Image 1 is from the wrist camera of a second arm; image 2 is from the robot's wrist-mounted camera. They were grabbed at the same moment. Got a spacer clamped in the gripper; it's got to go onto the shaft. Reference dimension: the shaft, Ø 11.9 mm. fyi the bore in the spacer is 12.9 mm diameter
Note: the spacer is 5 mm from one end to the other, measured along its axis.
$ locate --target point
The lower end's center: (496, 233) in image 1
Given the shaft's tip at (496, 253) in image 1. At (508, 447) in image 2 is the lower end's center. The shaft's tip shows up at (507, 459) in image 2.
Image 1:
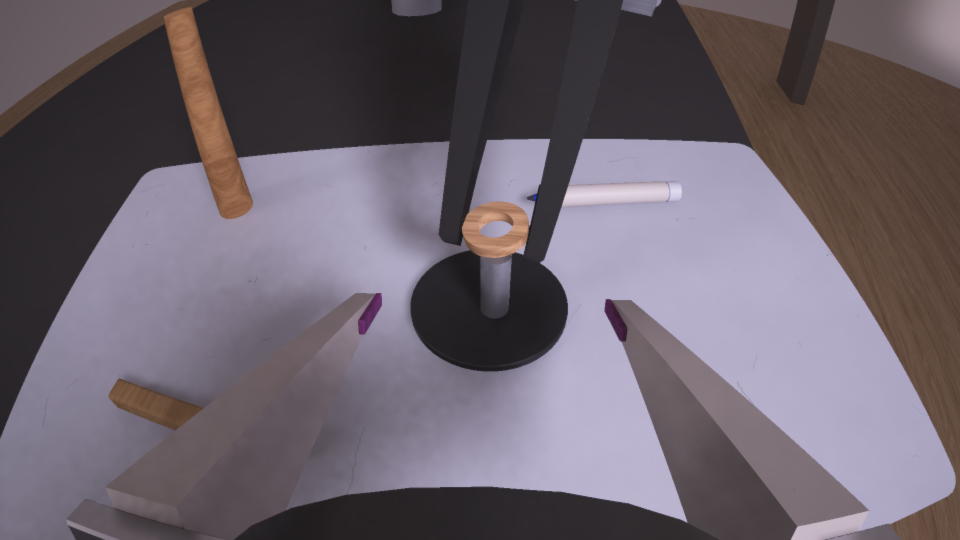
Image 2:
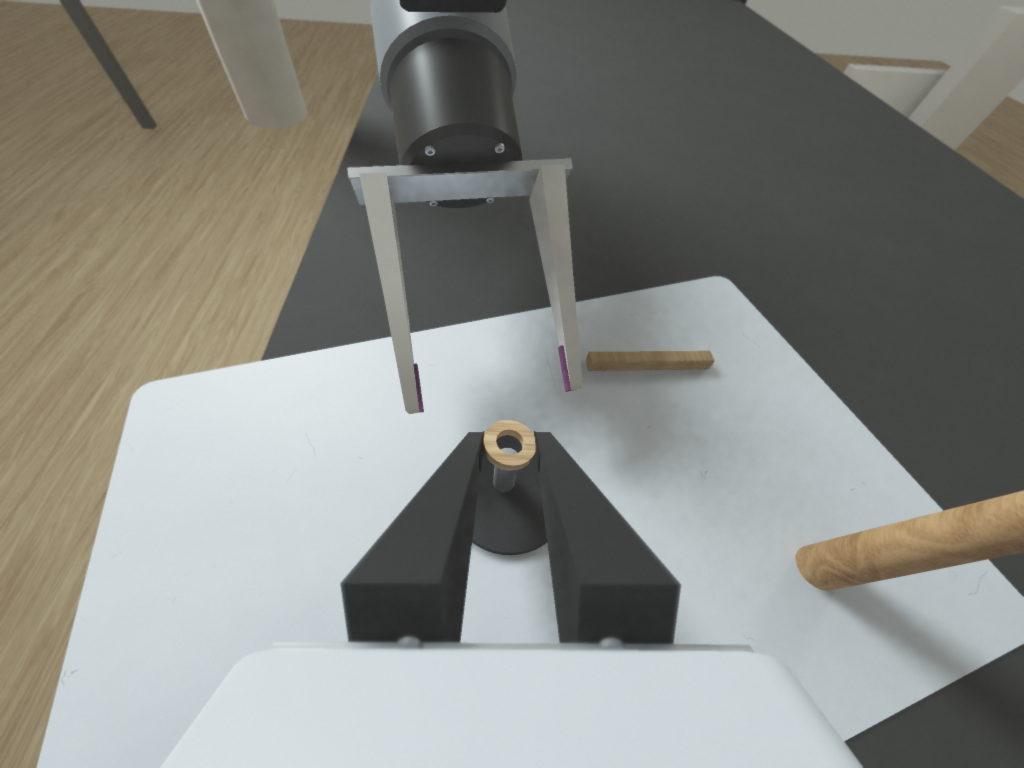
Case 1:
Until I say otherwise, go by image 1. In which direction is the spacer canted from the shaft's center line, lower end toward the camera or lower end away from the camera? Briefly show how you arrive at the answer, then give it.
If it were straight, the spacer would be seen about 50° from end-on
It's seen about 45° from end-on
Its upper end leans 50 - 45 = 5° toward the camera, so its lower end points away from the camera
So: Away

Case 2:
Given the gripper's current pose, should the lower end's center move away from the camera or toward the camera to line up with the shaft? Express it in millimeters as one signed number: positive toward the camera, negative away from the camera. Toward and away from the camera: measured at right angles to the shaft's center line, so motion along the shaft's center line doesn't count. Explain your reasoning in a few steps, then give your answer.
Image 1: lower end at (496, 233), shaft at (496, 253)
Image 2: lower end at (508, 447), shaft at (507, 459)
Let g be the gap along the axis, d the offset away from image 1's camera, and s the offset to the right in image 1
s ≈ 0.0 mm
In image 1 it looks 7.2 mm out along the axis: 0.73 g + 0.68 d = 7.2
In image 2 it looks 5.4 mm out along the axis: 0.4 g - 0.86 d - 0.31 s = 5.4
Solving: g = 11.0 mm, d = -1.2 mm
So: -1.2

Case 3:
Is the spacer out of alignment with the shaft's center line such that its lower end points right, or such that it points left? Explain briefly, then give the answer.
Lower end at (496, 233)
10 mm back along its center line: (493, 213)
If it were straight, that would be at (497, 211)
The difference has a component of 3.7 px left
At about 2.89 px/mm, that's 3.7 / 2.89 = 1.3 mm
Its upper end leans asin(1.3 / 10) = 7° that way, so its lower end points right
So: Right
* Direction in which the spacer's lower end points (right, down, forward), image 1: [0.13, 0.64, 0.76]
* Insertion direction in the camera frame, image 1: [0.00, 0.71, 0.70]
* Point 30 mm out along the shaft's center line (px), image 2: (512, 430)
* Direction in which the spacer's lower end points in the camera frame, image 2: [-0.16, 0.65, 0.75]
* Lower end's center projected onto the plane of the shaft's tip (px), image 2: (507, 456)
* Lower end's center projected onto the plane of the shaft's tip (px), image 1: (496, 255)

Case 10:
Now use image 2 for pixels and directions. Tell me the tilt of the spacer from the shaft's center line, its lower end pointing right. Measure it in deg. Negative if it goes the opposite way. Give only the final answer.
-5

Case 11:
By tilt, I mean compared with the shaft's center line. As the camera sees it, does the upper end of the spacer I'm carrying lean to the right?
Yes
